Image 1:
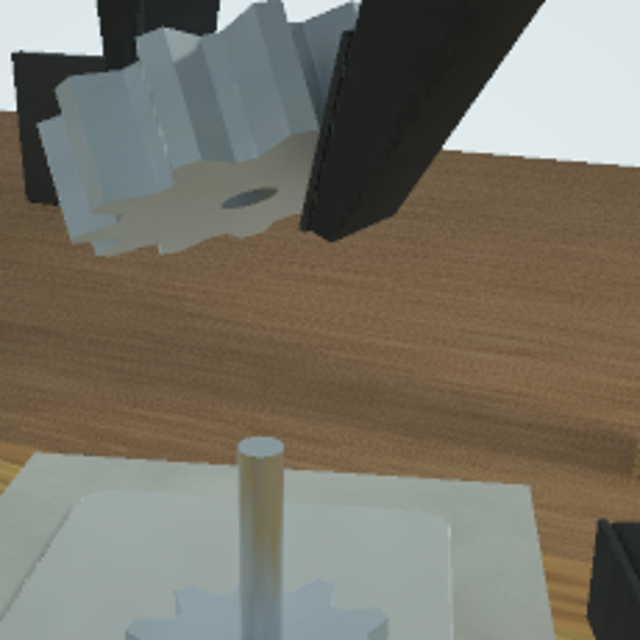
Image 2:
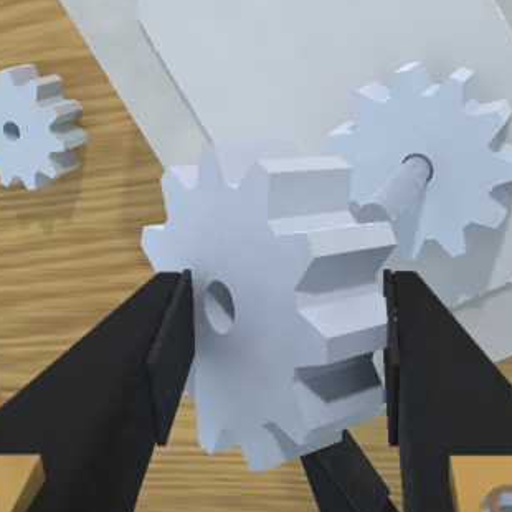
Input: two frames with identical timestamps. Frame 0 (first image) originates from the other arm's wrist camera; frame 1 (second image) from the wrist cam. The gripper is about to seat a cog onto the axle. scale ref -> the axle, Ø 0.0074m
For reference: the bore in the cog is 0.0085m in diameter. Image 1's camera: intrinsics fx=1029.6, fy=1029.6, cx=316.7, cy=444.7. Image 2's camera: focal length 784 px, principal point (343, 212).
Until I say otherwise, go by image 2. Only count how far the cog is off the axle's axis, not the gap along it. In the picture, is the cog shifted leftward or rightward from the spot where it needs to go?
It's shifted leftward.
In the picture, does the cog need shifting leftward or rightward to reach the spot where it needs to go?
It needs shifting rightward.
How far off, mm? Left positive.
1.9 mm
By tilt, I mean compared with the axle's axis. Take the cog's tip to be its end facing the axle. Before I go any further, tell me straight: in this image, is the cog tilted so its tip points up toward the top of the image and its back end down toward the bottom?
No
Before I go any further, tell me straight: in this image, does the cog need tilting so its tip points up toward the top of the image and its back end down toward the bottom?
Yes
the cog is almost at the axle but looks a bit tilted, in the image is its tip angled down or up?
its tip is angled down.
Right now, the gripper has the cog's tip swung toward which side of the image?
Right
